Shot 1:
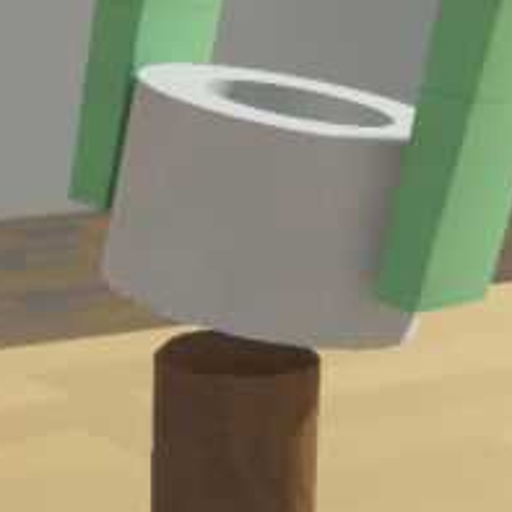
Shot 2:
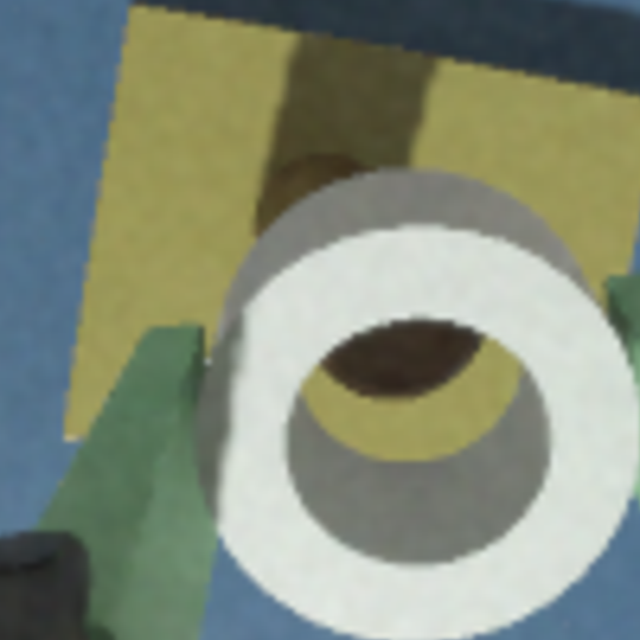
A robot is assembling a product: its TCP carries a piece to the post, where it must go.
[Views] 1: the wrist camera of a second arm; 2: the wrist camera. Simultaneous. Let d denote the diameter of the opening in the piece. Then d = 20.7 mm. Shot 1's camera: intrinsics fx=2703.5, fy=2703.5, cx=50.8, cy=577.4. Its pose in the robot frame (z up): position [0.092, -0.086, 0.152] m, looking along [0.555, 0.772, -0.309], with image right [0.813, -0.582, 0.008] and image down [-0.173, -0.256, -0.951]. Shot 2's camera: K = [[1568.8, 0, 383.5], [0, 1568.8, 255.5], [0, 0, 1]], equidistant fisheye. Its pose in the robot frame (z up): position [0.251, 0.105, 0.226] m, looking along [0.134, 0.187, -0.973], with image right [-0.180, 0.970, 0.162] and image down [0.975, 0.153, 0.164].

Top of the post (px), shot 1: [237, 344]
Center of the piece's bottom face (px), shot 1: [257, 301]
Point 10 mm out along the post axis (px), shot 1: [240, 253]
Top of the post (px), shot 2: [398, 309]
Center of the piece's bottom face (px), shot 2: [409, 356]
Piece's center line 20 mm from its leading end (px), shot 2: [418, 436]
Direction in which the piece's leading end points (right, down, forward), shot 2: [-0.02, -0.25, 0.97]
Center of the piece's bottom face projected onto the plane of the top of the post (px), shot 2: [401, 345]
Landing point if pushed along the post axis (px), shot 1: [256, 339]

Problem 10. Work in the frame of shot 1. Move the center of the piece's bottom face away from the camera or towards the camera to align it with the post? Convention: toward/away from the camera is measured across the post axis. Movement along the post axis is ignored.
Towards

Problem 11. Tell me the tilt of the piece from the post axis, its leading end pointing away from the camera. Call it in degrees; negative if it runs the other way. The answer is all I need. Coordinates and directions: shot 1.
1

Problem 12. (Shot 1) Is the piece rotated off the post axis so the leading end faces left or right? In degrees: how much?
Left, 10°

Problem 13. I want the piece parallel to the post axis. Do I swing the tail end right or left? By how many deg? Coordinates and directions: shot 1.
Left, 10°
